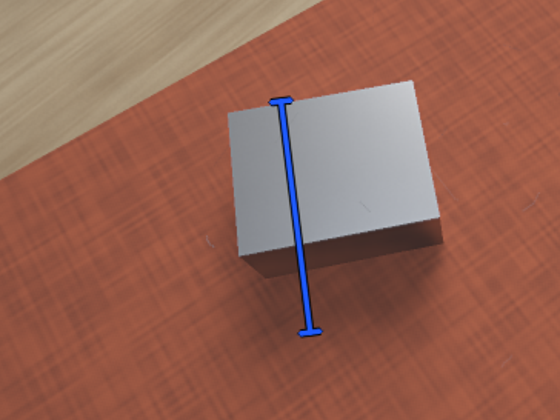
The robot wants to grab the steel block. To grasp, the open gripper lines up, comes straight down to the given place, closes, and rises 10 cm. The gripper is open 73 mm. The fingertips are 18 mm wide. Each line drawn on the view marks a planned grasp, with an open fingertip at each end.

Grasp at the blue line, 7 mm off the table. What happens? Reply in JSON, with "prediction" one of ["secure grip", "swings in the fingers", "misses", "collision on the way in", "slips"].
{"prediction": "secure grip"}
